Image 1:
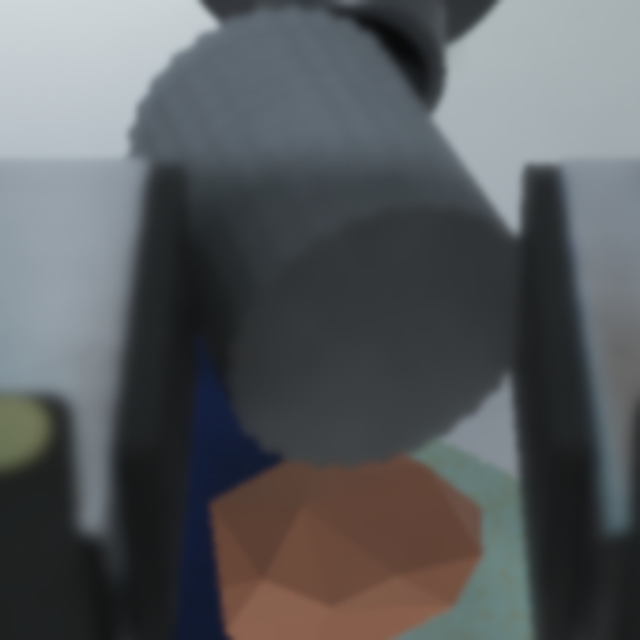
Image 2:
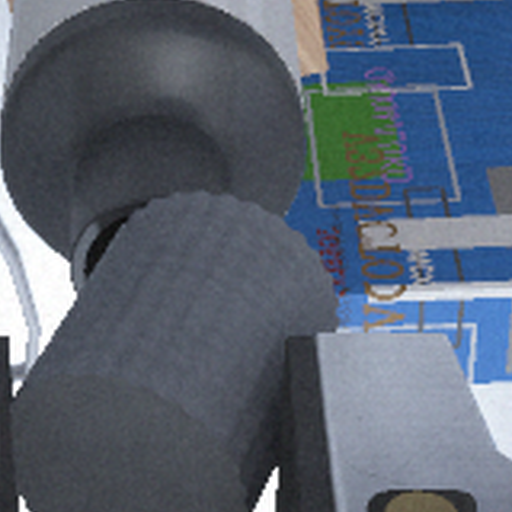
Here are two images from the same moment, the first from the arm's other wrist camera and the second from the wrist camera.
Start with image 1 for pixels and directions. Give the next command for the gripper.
Tilt the gripped lid's back end 20 deg left and 5 deg away from the camera, pivoting on its leading end. Move the gripped lid 5.7 mm right and 1.1 mm toward the camera. Then guide it straight on.
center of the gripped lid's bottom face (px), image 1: (265, 131)
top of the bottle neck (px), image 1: (348, 78)
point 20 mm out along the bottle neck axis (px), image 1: (347, 279)
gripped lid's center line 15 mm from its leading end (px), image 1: (340, 262)
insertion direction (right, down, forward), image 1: [0.00, -0.57, 0.82]
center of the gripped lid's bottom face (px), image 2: (223, 294)
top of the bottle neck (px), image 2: (152, 270)
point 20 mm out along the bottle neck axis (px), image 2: (152, 420)
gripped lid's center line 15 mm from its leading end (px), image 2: (158, 411)
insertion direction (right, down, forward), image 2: [0.01, -0.67, 0.74]
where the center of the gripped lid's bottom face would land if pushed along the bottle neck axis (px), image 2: (221, 261)
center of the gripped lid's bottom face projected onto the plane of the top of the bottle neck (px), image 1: (267, 88)
